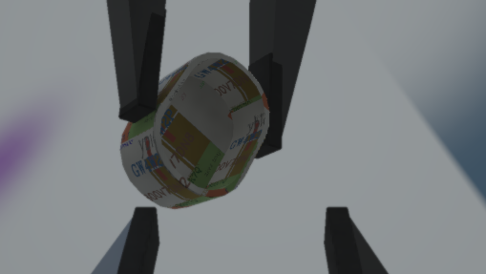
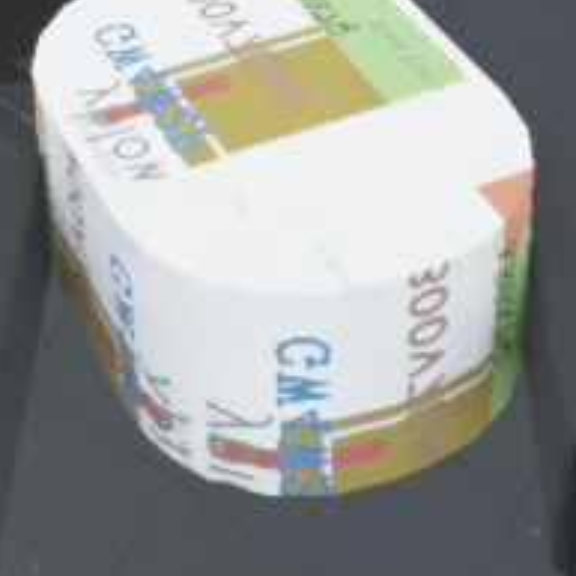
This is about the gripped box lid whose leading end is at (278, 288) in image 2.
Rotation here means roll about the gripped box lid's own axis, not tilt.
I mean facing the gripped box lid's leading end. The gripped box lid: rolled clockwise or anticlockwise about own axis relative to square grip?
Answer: Clockwise
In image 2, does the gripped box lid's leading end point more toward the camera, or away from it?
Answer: Away
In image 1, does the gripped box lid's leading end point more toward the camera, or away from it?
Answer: Toward
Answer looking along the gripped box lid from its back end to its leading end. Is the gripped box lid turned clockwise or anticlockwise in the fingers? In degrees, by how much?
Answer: 26 degrees anticlockwise
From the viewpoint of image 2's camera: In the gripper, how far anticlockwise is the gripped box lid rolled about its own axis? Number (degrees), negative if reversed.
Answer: +26
